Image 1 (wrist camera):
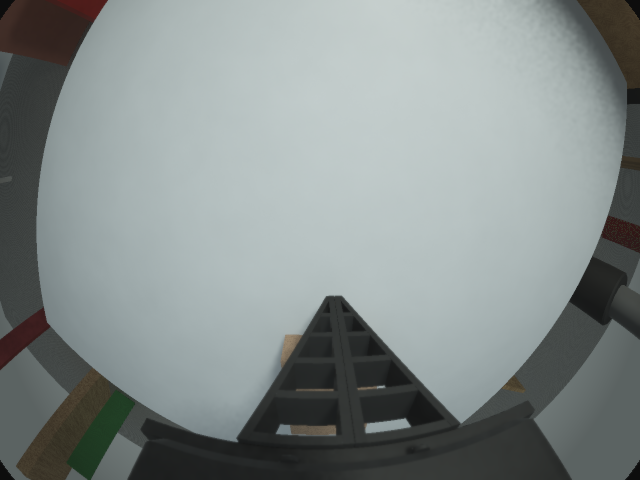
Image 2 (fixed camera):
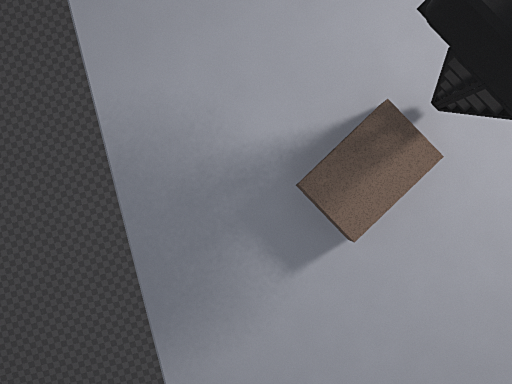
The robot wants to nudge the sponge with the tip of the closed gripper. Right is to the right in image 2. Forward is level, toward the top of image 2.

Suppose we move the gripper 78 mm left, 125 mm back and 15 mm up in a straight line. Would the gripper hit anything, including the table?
Yes
